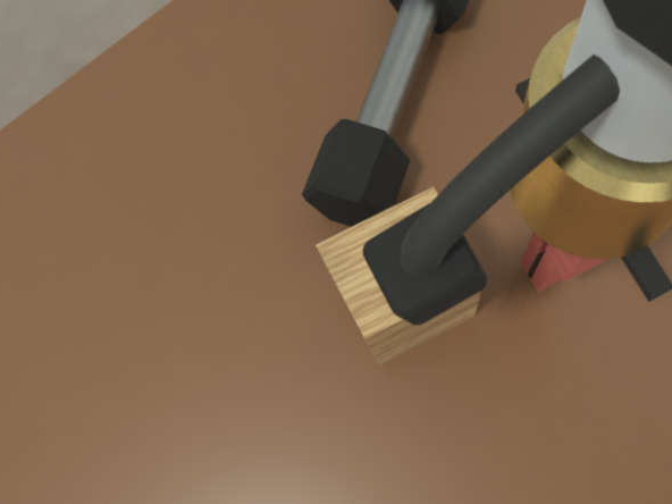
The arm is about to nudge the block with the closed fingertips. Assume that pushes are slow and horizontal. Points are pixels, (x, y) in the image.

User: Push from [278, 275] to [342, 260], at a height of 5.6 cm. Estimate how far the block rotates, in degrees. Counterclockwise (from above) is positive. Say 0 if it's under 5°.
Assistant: -7
